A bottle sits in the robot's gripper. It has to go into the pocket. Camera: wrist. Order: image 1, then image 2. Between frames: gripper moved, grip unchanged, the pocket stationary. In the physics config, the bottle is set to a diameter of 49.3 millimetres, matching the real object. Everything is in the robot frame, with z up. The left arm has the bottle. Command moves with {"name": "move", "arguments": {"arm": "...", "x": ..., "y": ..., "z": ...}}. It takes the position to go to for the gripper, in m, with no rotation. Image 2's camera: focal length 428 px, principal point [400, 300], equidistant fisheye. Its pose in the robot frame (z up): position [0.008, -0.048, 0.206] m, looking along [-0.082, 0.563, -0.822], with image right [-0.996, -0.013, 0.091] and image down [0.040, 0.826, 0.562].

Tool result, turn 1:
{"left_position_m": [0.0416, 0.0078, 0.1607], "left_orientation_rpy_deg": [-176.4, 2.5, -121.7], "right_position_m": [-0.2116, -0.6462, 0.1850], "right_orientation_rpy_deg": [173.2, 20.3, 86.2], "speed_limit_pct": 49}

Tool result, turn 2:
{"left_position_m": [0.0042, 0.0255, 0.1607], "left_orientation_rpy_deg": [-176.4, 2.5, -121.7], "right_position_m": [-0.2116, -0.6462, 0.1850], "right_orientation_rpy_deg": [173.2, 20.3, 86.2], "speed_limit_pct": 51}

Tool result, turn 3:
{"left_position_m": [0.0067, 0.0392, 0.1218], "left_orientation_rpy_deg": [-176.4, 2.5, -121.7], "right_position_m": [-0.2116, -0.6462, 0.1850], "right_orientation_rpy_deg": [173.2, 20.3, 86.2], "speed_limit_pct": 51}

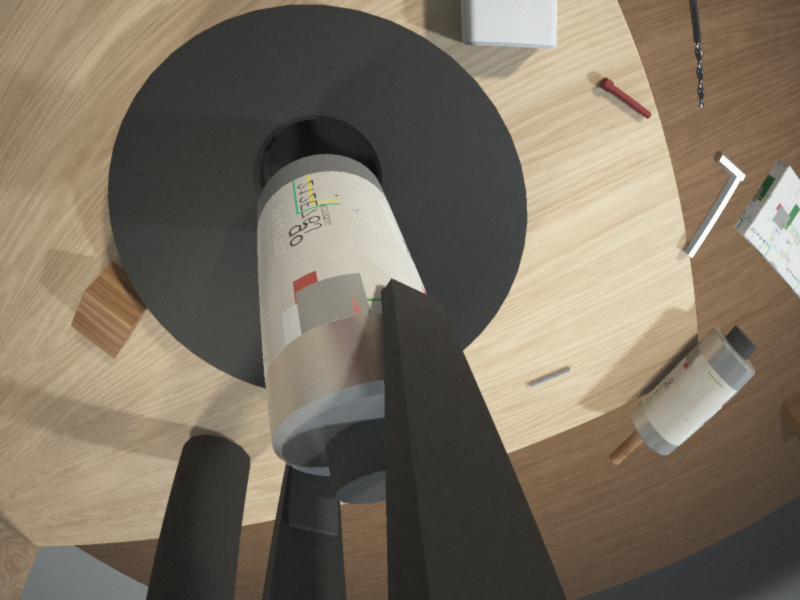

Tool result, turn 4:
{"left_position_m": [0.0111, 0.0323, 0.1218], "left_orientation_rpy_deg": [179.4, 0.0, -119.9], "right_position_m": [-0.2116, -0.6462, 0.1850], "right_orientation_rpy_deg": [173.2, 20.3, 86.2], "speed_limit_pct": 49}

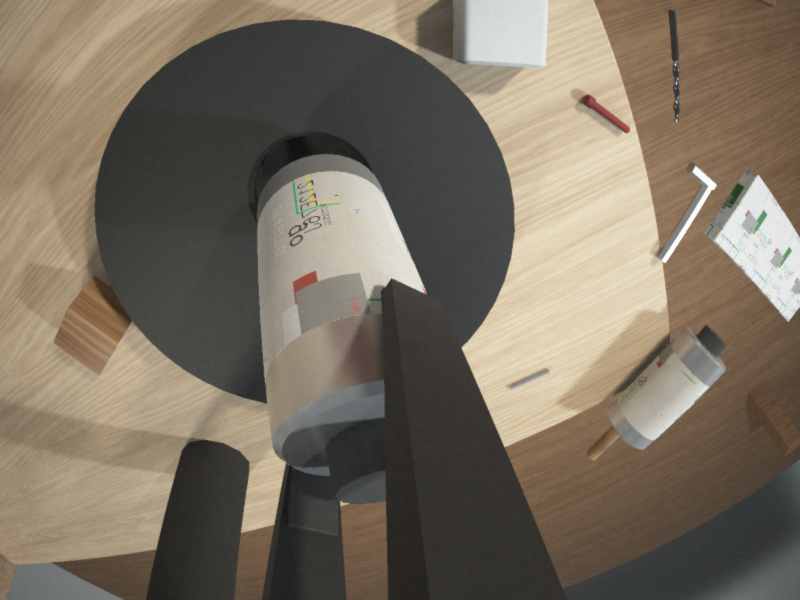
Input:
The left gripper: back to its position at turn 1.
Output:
{"name": "move", "arguments": {"arm": "left", "x": 0.0416, "y": 0.0078, "z": 0.1607}}
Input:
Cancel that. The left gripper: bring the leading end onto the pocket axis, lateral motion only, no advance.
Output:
{"name": "move", "arguments": {"arm": "left", "x": 0.0164, "y": 0.0326, "z": 0.1218}}
